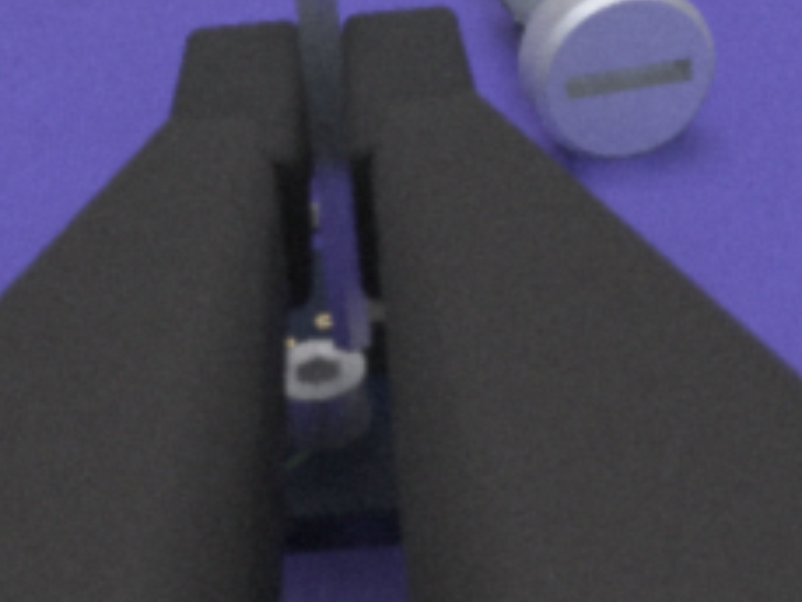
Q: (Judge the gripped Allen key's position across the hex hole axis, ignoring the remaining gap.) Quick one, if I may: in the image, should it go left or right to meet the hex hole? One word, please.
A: left
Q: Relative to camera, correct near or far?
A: Far
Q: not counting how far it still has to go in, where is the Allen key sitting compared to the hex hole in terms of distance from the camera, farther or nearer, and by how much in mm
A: nearer, 2.3 mm
